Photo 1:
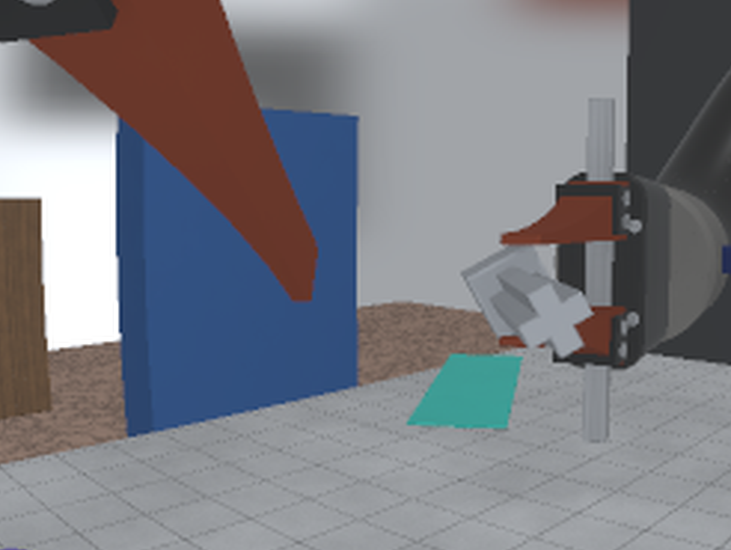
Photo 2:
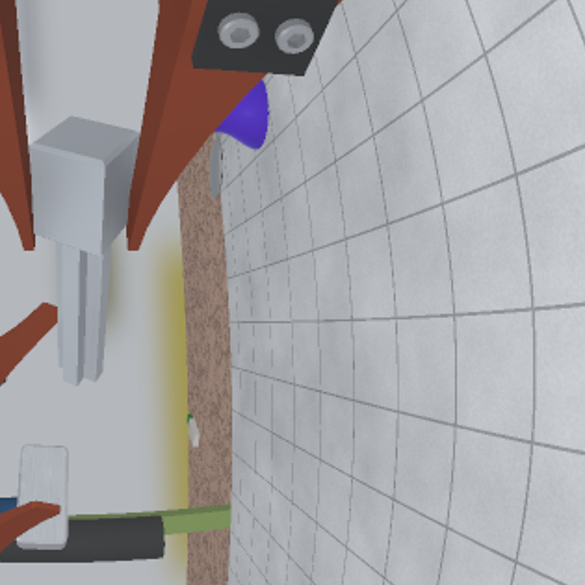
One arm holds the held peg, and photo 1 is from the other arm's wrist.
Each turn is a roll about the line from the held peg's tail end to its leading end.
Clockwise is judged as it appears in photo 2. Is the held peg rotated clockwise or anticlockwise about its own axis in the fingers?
Clockwise
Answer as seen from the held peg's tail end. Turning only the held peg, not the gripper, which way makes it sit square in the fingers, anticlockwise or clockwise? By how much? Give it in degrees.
Anticlockwise, 29°
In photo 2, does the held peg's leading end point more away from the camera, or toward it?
Away
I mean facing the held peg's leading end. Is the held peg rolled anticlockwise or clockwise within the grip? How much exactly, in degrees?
Anticlockwise, 29°
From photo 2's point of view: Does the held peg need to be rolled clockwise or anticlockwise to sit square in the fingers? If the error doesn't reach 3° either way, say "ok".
Anticlockwise
